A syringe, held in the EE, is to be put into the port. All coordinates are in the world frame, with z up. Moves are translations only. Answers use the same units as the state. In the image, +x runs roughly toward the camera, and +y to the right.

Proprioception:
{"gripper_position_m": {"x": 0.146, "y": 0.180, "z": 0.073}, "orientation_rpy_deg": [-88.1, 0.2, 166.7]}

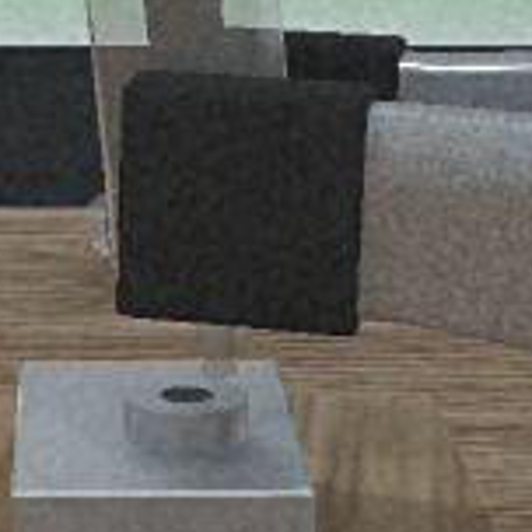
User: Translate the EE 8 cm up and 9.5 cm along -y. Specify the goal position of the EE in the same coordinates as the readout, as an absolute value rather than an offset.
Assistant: {"x": 0.146, "y": 0.085, "z": 0.153}
